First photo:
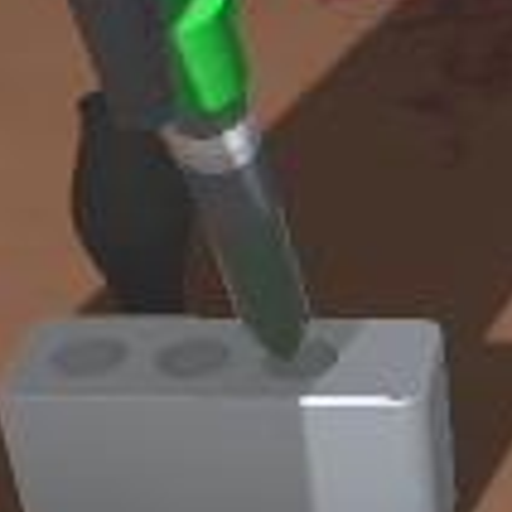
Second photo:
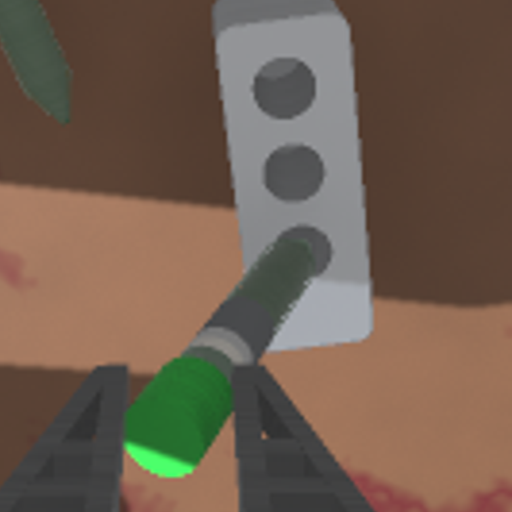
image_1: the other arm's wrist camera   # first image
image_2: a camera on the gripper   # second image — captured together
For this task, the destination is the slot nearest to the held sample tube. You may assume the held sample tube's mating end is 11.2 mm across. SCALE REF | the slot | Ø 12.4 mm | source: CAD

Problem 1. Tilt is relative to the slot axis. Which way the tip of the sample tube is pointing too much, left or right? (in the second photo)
It points too much to the right.
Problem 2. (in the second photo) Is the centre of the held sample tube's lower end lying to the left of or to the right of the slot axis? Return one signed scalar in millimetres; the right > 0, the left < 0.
+1
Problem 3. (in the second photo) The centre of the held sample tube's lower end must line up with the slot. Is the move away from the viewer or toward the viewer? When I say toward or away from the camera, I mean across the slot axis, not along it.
away
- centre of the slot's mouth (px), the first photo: [300, 359]
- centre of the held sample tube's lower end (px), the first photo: [287, 354]
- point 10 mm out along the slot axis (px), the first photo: [293, 305]
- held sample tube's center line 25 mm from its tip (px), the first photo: [255, 254]
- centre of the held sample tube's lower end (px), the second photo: [303, 245]
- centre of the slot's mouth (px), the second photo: [302, 253]
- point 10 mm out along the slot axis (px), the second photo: [306, 272]
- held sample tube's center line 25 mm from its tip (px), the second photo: [265, 297]
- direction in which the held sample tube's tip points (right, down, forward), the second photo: [0.36, -0.40, 0.85]
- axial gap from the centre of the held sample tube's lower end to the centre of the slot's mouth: 1 mm
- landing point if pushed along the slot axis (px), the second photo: [302, 243]
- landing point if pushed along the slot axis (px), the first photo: [288, 358]
